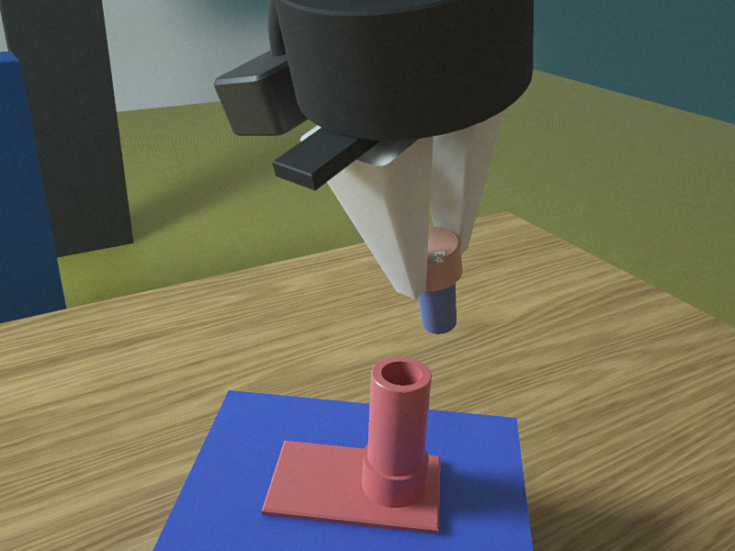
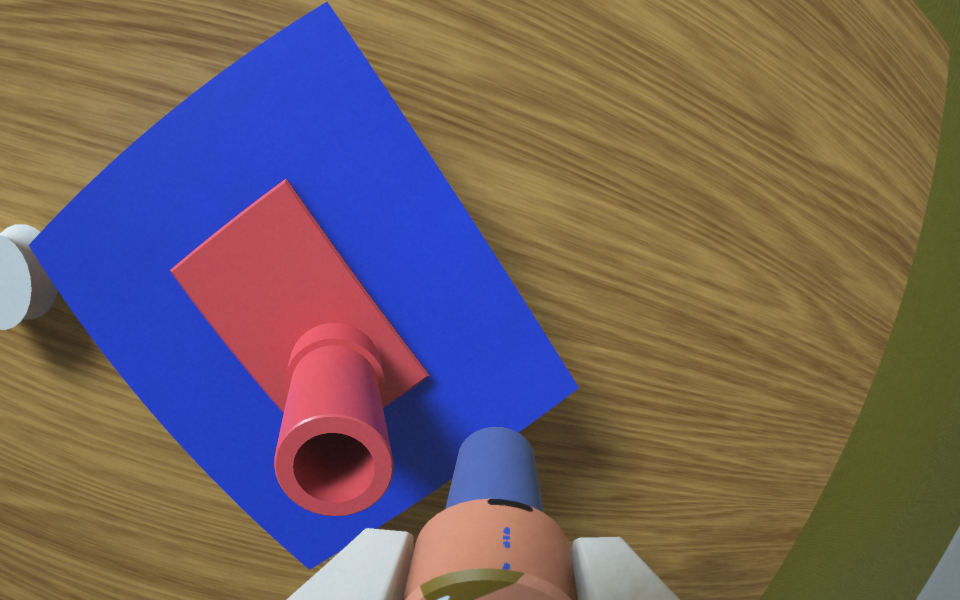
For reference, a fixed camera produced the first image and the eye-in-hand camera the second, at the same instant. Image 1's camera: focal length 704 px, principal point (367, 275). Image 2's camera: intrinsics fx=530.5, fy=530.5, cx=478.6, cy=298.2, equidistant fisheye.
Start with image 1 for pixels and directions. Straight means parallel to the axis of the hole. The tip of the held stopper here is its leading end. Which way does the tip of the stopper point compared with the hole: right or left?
Right
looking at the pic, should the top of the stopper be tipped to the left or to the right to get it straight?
right
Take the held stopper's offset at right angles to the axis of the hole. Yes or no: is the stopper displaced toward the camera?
No
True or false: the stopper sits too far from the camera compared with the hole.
True
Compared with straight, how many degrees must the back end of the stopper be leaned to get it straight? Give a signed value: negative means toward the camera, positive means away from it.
+15°
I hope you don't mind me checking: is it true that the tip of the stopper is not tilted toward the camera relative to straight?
Yes
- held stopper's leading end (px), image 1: (439, 321)
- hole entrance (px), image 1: (401, 373)
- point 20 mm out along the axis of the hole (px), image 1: (404, 332)
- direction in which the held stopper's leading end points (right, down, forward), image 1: [0.14, 0.75, 0.65]
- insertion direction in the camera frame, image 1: [-0.03, 0.89, 0.46]
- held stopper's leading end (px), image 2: (496, 460)
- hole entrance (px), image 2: (333, 469)
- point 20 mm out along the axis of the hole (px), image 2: (334, 526)
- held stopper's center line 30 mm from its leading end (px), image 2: (492, 561)
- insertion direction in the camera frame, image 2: [-0.24, -0.22, 0.94]
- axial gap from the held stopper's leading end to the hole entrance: 9.1 mm
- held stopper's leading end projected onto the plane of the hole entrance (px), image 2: (484, 439)
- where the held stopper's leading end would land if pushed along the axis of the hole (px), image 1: (437, 339)
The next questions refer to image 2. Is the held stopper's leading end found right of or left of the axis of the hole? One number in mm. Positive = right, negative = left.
32.5
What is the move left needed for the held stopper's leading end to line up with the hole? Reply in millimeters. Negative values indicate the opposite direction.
32.5
